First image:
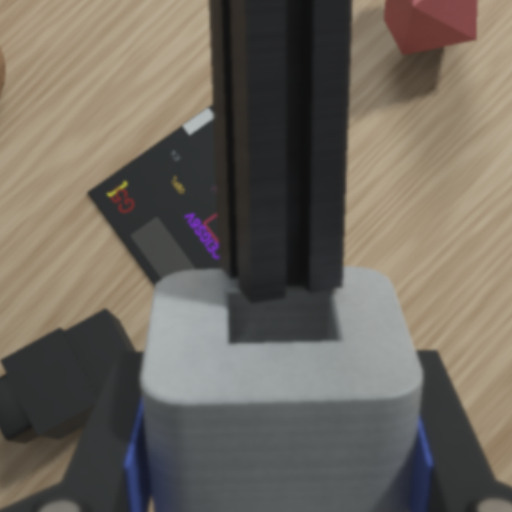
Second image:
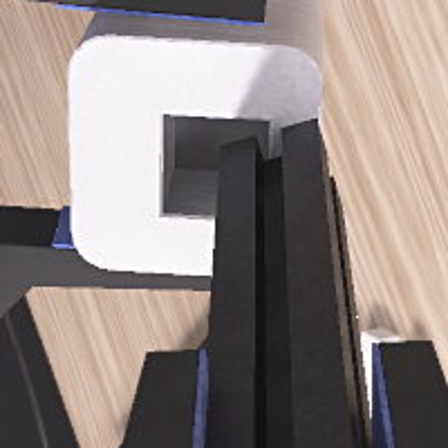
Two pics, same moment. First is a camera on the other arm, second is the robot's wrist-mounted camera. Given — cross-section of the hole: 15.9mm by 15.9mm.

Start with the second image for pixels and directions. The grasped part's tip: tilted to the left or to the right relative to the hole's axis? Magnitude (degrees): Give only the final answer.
left, 2°
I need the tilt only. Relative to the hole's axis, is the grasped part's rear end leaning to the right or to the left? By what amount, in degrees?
right, 2°
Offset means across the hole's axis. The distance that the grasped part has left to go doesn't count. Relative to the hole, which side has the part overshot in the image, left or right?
Right
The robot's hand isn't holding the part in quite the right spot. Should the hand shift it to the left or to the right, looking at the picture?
It should shift it to the left.
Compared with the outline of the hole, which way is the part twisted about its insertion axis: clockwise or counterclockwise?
It's twisted counterclockwise.
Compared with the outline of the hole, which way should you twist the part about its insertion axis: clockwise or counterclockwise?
Twist it clockwise.
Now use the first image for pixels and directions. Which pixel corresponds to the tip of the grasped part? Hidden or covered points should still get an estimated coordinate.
(279, 276)
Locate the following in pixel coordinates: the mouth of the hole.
(280, 313)
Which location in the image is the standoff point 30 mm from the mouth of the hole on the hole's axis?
(280, 112)
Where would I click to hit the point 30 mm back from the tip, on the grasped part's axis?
(278, 82)
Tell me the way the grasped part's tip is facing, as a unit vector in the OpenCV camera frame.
[0.00, 0.87, 0.49]
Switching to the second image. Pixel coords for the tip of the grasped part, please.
(282, 177)
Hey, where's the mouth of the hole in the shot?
(214, 169)
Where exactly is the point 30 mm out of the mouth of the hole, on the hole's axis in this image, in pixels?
(199, 250)
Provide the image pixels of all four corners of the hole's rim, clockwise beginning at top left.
(163, 115), (269, 121), (264, 220), (162, 214)
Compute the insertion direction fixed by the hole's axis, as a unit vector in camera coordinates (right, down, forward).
[0.03, -0.51, 0.86]
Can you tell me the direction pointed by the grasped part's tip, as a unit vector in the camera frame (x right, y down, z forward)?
[-0.01, -0.51, 0.86]
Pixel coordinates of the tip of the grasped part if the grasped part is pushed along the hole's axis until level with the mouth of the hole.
(282, 174)
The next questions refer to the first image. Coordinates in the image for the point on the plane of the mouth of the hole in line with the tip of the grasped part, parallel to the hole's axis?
(279, 281)
